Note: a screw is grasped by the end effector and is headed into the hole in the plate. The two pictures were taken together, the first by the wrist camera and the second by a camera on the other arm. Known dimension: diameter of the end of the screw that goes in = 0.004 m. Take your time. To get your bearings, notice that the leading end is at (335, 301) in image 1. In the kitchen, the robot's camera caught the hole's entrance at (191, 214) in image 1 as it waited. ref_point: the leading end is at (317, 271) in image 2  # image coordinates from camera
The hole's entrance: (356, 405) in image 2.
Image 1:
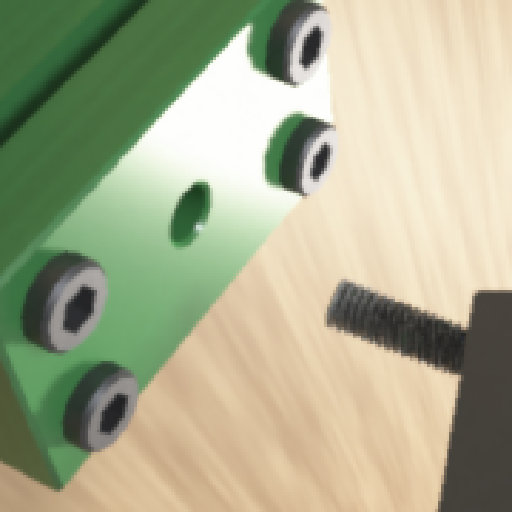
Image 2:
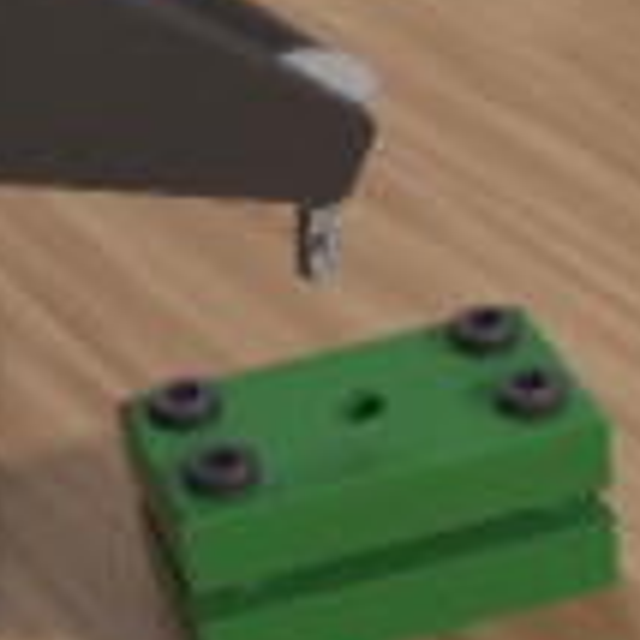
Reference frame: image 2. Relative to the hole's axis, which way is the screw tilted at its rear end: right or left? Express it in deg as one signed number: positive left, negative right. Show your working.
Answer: Leading end at (317, 271)
10 mm back along its center line: (318, 169)
If it were straight, that would be at (301, 166)
The difference has a component of 16.4 px right
At about 11.56 px/mm, that's 16.4 / 11.56 = 1.4 mm
Its rear end leans asin(1.4 / 10) = 8° that way, so its leading end points left
Final answer: -8
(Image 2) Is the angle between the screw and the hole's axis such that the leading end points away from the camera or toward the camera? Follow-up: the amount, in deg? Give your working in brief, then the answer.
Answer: Leading end at (317, 271)
10 mm back along its center line: (318, 169)
If it were straight, that would be at (301, 166)
The difference has a component of 4.0 px toward the camera
At about 5.19 px/mm, that's 4.0 / 5.19 = 0.8 mm
Its rear end leans asin(0.8 / 10) = 5° that way, so its leading end points away from the camera
Final answer: Away, 5°
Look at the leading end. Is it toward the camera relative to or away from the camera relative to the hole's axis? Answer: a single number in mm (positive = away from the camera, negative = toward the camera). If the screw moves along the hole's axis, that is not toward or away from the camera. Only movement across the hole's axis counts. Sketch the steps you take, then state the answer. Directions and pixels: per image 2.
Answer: Image 2: leading end at (317, 271), hole at (356, 405)
Image 1: leading end at (335, 301), hole at (191, 214)
Let g be the gap along the axis, d the offset away from image 2's camera, and s the offset to the right in image 2
s ≈ -1.8 mm
In image 2 it looks 12.0 mm out along the axis: 0.87 g + 0.5 d = 12.0
In image 1 it looks 12.0 mm out along the axis: 0.89 g - 0.32 d + 0.34 s = 12.0
Solving: g = 14.0 mm, d = -0.4 mm
Final answer: -0.4
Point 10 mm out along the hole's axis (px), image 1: (301, 263)
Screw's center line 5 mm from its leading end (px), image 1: (398, 327)
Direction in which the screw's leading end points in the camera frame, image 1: [-0.92, -0.37, 0.16]
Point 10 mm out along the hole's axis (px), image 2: (342, 307)
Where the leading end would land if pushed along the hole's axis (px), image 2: (337, 410)
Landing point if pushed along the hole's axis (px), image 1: (177, 231)
